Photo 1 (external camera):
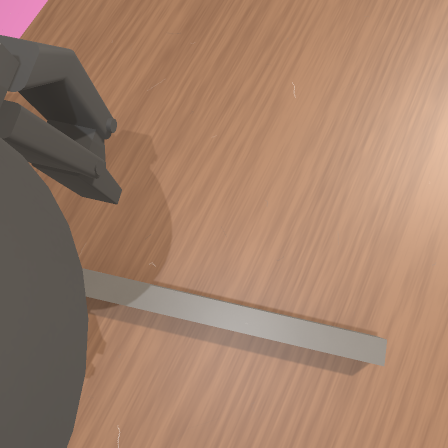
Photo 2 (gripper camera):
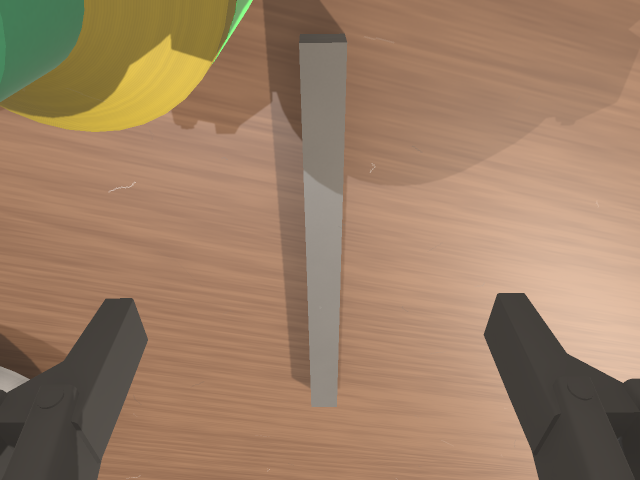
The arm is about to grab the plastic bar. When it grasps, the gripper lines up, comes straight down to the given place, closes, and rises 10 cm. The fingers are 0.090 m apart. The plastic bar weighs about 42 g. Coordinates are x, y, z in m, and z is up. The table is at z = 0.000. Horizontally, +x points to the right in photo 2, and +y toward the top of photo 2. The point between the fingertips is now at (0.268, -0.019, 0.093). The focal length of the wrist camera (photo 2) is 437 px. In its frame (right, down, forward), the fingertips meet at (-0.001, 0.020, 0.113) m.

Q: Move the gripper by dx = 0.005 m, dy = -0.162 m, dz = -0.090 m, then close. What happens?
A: It's held firmly, and lifts cleanly.

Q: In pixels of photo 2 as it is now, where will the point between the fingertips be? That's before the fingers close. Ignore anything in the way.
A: (323, 387)

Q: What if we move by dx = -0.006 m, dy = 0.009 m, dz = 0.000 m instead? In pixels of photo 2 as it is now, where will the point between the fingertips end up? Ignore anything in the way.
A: (290, 292)

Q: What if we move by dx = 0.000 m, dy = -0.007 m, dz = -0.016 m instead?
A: (315, 295)
